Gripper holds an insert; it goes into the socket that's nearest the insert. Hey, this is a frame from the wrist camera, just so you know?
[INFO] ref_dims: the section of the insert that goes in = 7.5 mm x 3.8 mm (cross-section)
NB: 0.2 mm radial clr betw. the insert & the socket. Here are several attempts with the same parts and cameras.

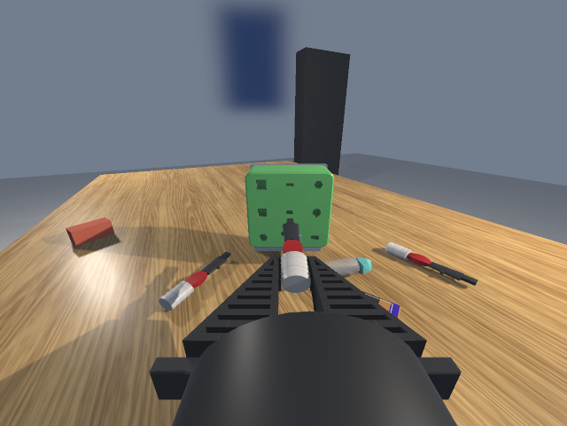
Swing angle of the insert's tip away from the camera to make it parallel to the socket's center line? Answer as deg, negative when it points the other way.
0

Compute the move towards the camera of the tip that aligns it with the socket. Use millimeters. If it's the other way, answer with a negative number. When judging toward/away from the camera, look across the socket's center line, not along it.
0.0
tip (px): (290, 219)
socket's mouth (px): (289, 212)
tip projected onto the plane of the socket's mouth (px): (289, 212)

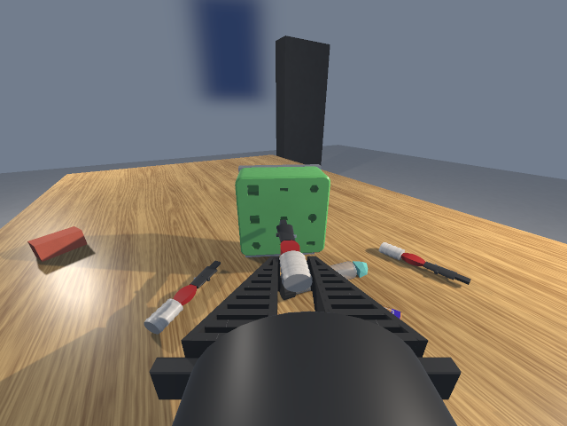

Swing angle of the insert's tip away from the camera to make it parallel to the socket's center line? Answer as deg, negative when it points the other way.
-3

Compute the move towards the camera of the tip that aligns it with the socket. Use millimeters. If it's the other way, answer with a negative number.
+1.0
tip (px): (283, 221)
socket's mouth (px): (283, 218)
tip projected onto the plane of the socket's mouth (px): (282, 219)

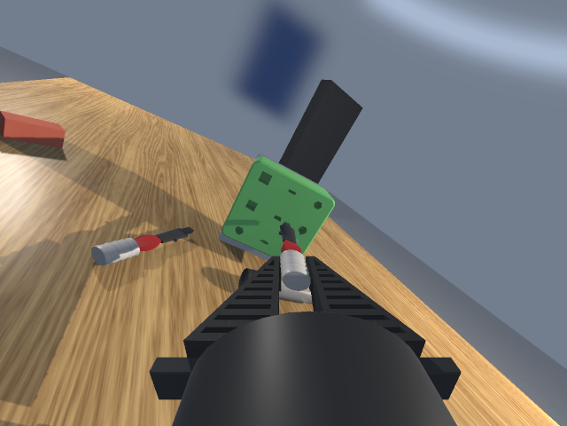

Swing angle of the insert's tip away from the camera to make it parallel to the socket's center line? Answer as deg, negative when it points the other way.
-2

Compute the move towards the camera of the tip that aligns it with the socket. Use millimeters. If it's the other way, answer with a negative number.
+4.7
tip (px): (286, 224)
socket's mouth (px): (277, 218)
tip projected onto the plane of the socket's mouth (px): (286, 222)
